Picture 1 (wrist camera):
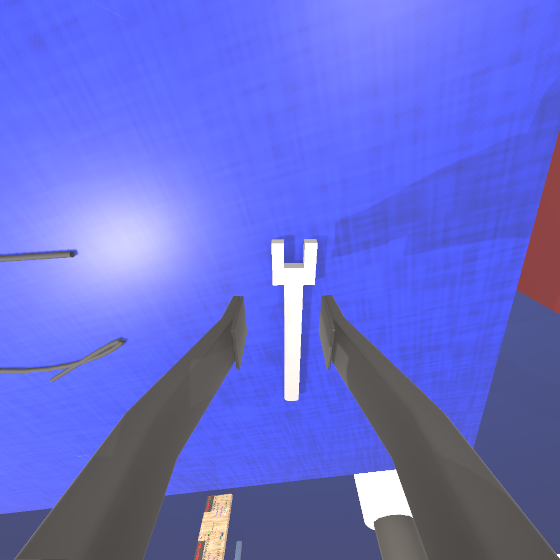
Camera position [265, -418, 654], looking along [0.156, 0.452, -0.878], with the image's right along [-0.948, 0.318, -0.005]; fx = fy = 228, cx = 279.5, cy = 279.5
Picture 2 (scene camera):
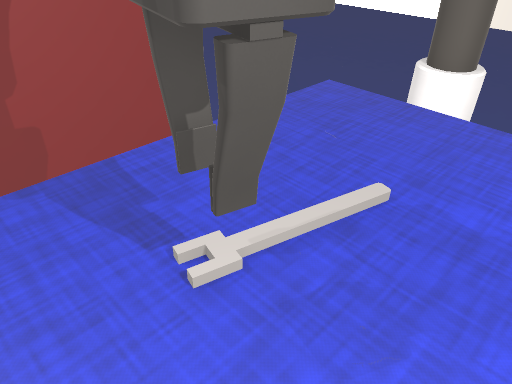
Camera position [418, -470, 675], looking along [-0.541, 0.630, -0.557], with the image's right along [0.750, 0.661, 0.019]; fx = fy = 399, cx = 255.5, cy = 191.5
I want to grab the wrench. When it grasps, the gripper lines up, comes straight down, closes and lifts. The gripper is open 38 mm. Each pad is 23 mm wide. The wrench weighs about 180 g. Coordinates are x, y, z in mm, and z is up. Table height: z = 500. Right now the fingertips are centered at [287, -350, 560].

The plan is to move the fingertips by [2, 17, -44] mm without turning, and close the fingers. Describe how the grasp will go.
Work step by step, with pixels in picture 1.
Open fingertips: [260, 295] and [313, 295]
Their height above the table: 16 mm
Way in: clear.
Between the pads: nothing. They close 8 mm short of it.
Answer: The fingers miss it, and close on air.

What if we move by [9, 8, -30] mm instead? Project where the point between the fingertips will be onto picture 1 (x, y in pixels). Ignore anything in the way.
[273, 299]

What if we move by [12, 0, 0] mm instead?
[260, 320]

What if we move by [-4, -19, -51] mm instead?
[279, 243]

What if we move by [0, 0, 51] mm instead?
[283, 412]
